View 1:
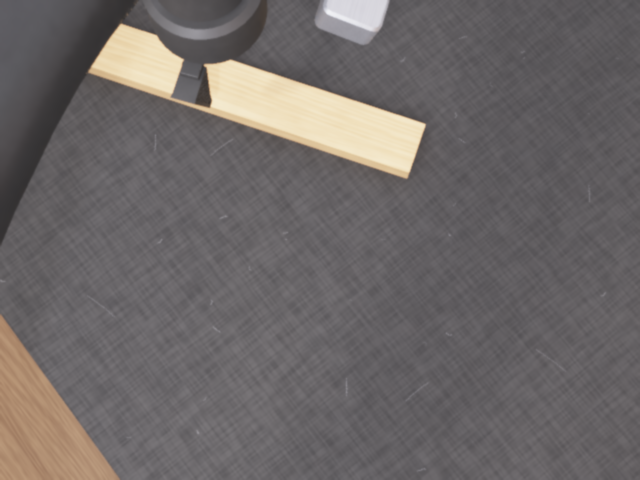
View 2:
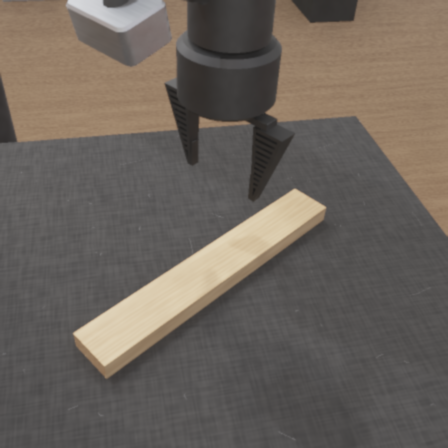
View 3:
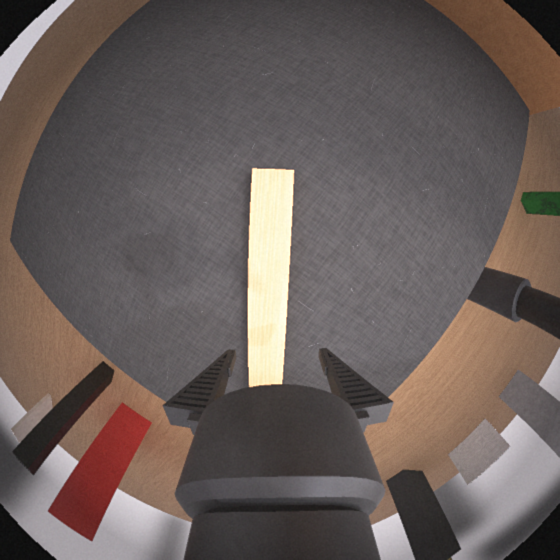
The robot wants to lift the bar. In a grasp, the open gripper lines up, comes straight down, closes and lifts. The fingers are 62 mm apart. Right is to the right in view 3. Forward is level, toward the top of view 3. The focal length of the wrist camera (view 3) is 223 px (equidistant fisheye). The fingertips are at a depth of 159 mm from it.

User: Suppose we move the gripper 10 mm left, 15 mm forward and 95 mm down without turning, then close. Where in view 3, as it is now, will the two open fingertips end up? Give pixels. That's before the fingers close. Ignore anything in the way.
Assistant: [240, 296] and [295, 296]

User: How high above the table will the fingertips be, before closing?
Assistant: 4 mm

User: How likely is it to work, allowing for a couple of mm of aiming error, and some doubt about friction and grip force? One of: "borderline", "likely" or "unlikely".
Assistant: likely

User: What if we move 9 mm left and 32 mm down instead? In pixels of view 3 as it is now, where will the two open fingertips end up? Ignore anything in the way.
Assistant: [232, 334] and [302, 334]

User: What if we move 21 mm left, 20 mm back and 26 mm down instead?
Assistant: [219, 356] and [288, 357]
